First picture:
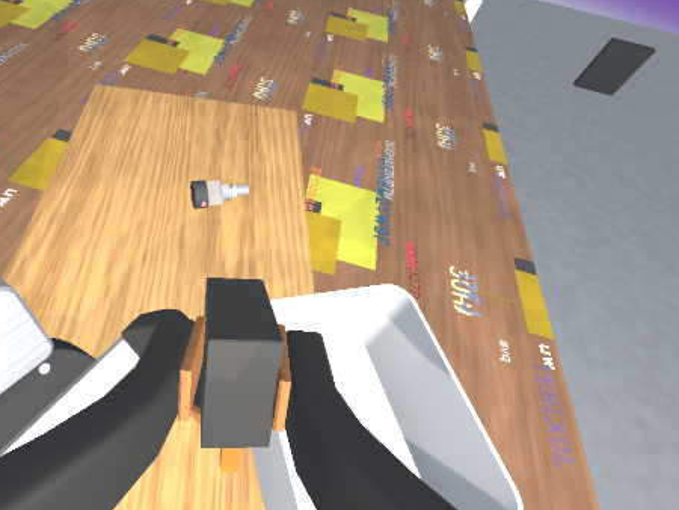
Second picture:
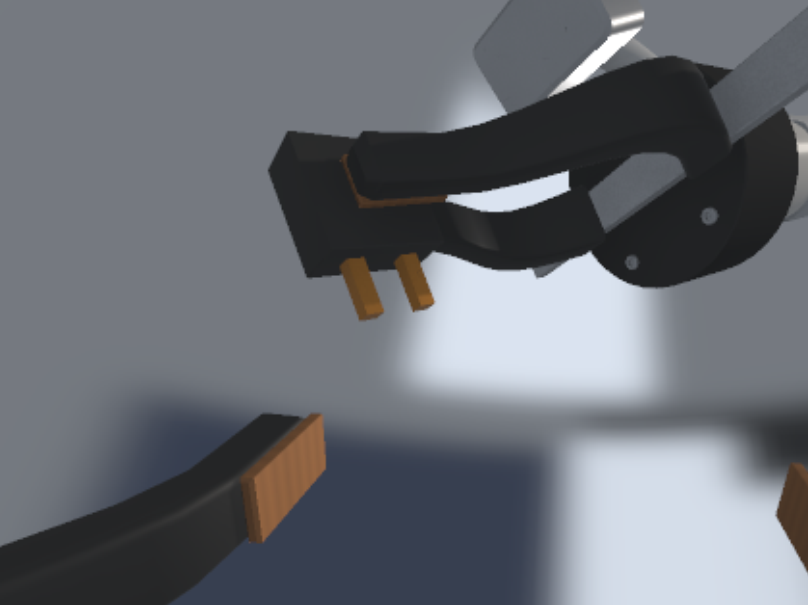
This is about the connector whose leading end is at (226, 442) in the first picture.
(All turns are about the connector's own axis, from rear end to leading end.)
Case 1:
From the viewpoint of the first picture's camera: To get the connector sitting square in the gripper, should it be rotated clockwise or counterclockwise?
clockwise

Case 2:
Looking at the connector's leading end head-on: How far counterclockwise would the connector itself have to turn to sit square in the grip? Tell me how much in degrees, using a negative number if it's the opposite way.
8

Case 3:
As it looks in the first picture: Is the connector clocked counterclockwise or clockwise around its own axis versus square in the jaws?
counterclockwise

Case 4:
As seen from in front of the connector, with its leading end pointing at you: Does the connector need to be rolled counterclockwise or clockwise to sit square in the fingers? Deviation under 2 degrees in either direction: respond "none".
counterclockwise
